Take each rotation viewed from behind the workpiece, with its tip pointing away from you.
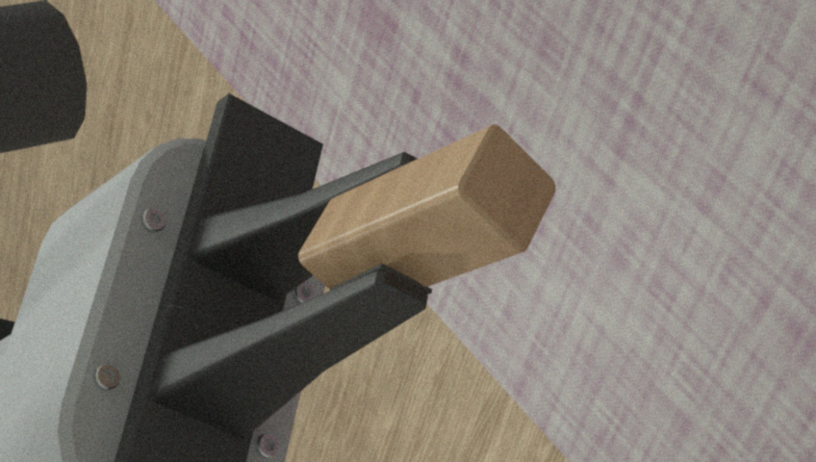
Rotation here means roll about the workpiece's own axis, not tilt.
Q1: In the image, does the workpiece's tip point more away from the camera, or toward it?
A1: Toward

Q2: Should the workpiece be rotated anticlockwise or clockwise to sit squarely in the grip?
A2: Clockwise
